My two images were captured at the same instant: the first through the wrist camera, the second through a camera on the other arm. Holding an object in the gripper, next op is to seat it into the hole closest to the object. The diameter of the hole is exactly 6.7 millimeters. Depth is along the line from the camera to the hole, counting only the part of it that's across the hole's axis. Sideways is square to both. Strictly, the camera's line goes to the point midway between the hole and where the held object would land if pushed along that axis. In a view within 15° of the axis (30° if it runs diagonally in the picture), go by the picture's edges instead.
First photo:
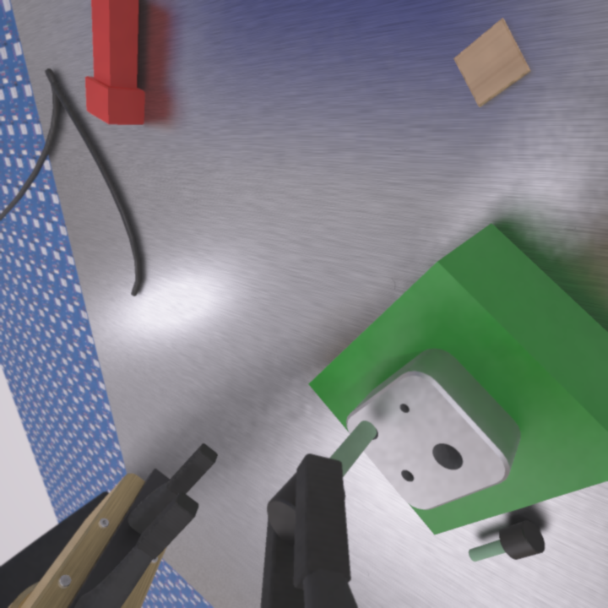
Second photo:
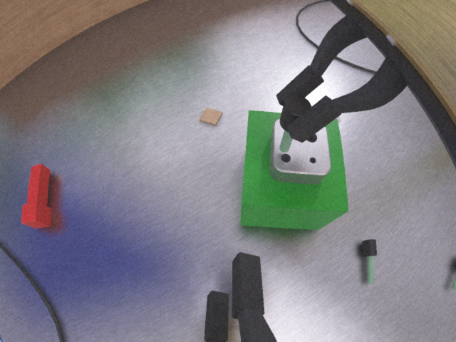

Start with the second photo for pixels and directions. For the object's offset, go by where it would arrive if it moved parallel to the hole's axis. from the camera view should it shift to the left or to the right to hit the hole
to the right
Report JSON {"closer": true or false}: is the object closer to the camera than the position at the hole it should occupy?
{"closer": false}
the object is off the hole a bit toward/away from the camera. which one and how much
away, 4 mm
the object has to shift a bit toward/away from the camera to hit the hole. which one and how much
toward, 4 mm
